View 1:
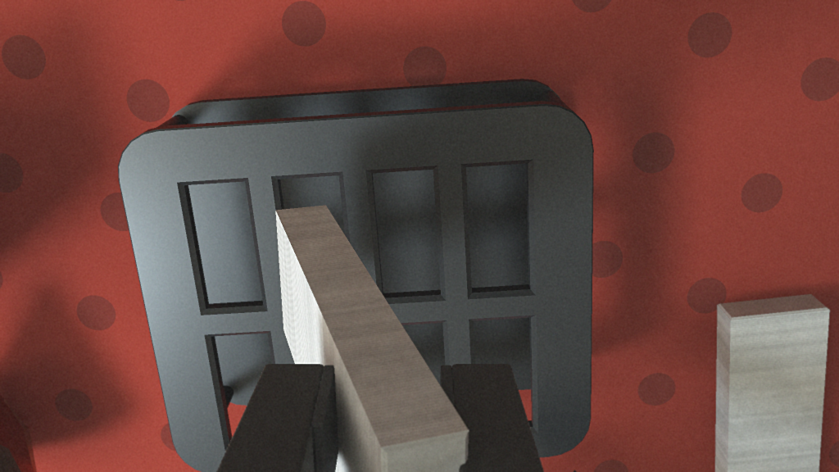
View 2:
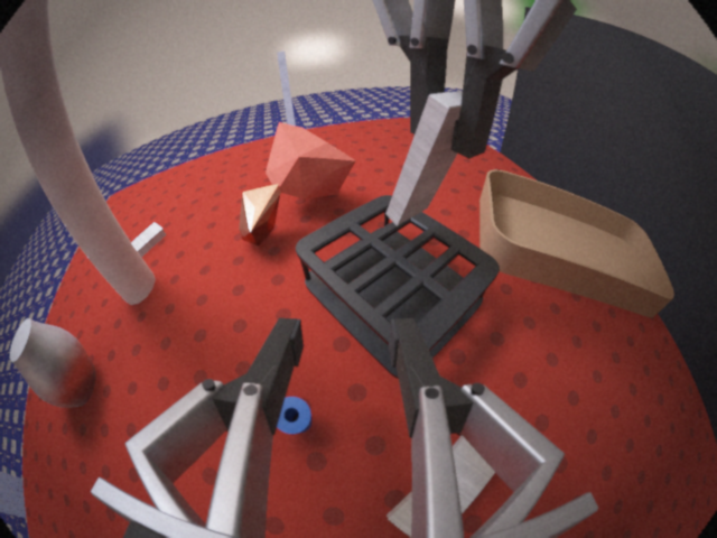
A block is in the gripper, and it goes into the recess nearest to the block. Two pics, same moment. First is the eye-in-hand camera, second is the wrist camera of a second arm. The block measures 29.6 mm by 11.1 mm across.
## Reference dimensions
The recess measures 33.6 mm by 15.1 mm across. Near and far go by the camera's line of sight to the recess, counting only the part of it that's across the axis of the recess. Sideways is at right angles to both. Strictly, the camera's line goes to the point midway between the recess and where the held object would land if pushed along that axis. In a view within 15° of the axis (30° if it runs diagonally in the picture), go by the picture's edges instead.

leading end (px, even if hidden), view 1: x=303, y=267
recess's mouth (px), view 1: x=315, y=243
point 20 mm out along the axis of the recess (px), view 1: x=303, y=273
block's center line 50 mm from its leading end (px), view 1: x=355, y=381
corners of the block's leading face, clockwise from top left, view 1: x=278, y=211, x=322, y=207, x=327, y=320, x=285, y=326
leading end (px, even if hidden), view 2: x=407, y=211
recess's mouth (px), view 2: x=403, y=233
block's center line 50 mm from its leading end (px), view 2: x=432, y=156
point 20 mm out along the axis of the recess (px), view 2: x=406, y=210
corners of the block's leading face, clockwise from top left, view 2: x=387, y=214, x=416, y=199, x=426, y=208, x=396, y=225
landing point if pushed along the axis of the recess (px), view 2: x=404, y=232
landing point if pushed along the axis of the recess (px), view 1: x=314, y=239
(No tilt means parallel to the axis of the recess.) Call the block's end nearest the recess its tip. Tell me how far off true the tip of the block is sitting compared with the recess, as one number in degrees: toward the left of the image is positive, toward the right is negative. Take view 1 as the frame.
17°
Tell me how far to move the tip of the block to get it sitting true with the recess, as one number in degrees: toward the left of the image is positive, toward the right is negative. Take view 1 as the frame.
-17°
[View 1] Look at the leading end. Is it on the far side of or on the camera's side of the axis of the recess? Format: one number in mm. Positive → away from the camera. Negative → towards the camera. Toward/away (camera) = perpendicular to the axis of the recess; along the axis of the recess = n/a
-1
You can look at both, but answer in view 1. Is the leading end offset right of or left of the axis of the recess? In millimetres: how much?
0 mm
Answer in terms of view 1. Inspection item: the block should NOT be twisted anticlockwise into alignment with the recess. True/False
False
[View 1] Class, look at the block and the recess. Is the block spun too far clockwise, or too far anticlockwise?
clockwise
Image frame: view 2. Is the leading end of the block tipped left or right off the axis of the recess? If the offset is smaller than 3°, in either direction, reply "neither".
left
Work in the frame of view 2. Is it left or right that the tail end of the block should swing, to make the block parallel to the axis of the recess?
left
